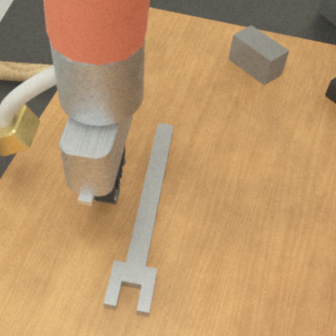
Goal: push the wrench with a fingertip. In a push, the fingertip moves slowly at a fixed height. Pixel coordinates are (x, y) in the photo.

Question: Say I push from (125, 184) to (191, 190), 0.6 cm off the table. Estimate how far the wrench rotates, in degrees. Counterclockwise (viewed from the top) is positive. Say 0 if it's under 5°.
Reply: -31
